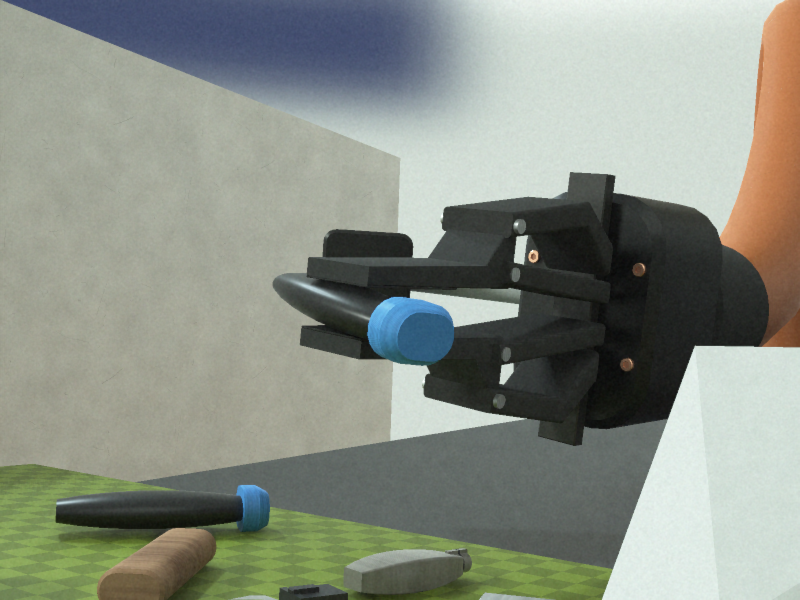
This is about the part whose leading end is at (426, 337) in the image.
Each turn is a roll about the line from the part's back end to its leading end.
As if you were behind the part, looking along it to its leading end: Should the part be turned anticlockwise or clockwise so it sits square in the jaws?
Clockwise

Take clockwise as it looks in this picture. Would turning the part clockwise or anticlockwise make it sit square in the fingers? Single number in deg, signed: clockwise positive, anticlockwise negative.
-4

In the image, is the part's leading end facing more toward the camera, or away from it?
Toward

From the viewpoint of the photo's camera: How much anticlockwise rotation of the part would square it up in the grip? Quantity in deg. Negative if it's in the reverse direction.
+4
